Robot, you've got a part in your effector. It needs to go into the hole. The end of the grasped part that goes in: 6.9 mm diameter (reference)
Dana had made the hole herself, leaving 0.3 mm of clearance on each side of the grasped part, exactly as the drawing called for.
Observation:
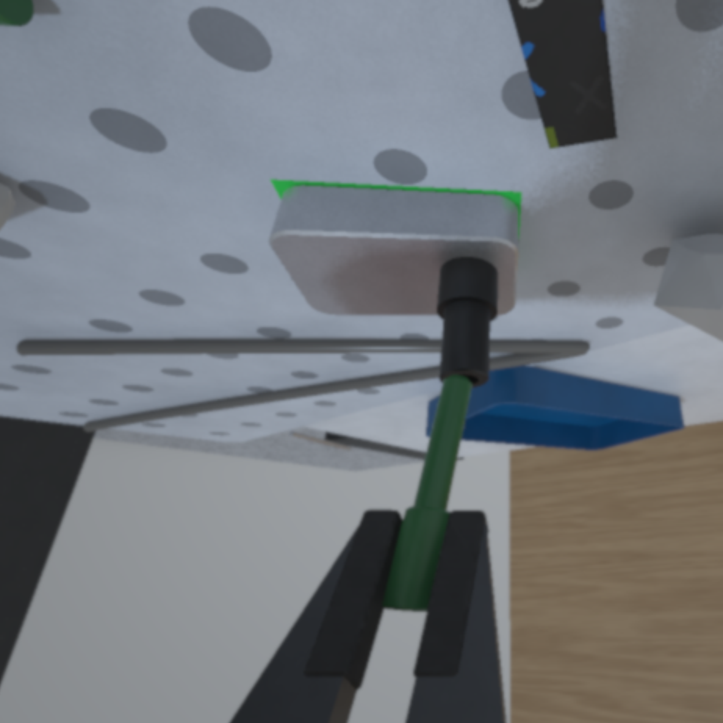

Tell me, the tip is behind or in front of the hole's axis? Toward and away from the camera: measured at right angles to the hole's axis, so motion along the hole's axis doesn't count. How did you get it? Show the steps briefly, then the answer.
Tip at (458, 378), hole at (464, 380)
Gap along the axis ≈ 2.1 mm
Pushed straight in, it lands at (459, 370)
Its miss has a component of 9.4 px toward the viewer
Scale that way ≈ 1.55 px/mm
Offset = 9.4 / 1.55 = 6.1 mm
Answer: In front
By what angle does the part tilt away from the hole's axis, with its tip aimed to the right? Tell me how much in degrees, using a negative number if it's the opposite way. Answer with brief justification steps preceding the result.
Tip at (458, 378)
30 mm back along its center line: (429, 511)
If it were straight, that would be at (451, 511)
The difference has a component of 22.4 px to the left
At about 4.95 px/mm, that's 22.4 / 4.95 = 4.5 mm
Its back end leans asin(4.5 / 30) = 9° that way, so its tip points to the right
Answer: 9
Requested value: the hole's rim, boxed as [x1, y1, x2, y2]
[449, 374, 478, 385]
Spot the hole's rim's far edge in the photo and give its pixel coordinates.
(463, 385)
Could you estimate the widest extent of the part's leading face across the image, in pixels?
19 px
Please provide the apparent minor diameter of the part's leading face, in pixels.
7 px
